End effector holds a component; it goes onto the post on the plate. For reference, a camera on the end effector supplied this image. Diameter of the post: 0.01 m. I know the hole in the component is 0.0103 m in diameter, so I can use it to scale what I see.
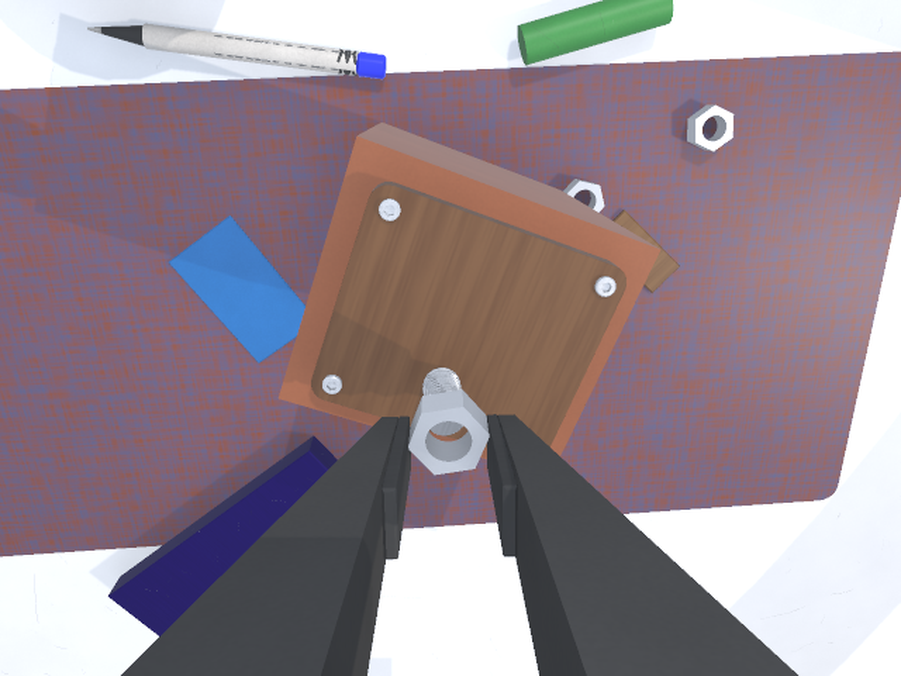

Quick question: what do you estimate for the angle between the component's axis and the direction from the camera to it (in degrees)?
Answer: 30°

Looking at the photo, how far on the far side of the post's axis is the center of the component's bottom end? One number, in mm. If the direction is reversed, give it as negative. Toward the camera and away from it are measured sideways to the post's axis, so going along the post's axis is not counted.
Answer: 0

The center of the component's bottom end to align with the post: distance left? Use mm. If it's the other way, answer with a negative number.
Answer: 1

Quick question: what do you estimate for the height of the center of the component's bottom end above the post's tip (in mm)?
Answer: 2 mm

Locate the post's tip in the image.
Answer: [445, 418]

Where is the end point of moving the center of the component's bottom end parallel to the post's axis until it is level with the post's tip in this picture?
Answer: [447, 418]

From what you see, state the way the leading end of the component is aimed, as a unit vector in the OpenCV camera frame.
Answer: [-0.01, -0.37, 0.93]

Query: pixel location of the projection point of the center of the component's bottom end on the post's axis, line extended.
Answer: [445, 422]

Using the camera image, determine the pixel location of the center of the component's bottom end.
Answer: [448, 422]

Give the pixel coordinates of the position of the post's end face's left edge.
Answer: [424, 420]

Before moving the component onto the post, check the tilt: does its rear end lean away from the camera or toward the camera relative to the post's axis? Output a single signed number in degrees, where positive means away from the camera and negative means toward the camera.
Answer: 1

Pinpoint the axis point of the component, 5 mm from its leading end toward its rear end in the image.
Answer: [448, 433]
